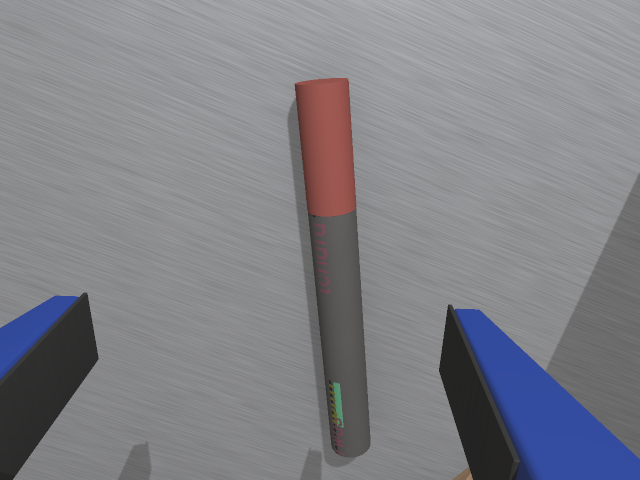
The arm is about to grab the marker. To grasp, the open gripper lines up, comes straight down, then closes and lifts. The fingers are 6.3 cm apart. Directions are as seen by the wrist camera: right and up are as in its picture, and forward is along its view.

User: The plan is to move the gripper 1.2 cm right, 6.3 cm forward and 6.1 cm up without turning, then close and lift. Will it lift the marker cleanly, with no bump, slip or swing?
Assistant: Yes.

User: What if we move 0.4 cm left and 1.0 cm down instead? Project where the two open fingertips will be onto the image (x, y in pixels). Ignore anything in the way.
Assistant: (71, 381) and (420, 393)

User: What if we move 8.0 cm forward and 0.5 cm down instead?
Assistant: (199, 299) and (385, 305)
